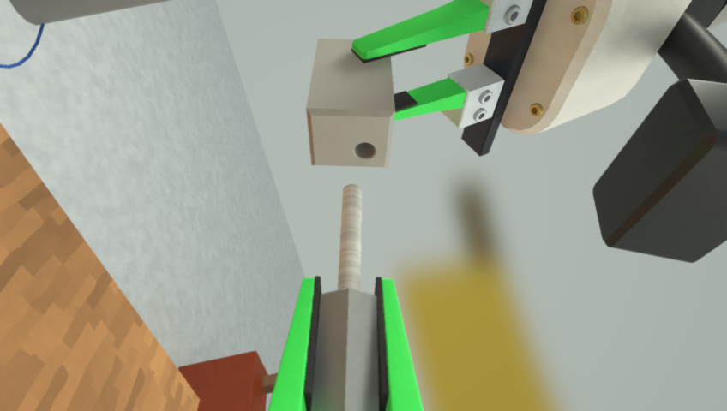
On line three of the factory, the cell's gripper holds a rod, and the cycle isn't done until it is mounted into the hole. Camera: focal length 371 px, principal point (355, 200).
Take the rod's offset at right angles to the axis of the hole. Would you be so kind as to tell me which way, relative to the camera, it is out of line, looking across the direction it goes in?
Toward the camera
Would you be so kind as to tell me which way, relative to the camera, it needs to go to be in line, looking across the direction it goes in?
Away from the camera
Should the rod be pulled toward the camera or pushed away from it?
pushed
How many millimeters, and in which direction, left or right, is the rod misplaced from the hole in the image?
3.0 mm, left
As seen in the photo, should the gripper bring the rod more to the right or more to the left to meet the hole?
It should bring it more to the right.
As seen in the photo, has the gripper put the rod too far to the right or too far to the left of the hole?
It has put it too far to the left.
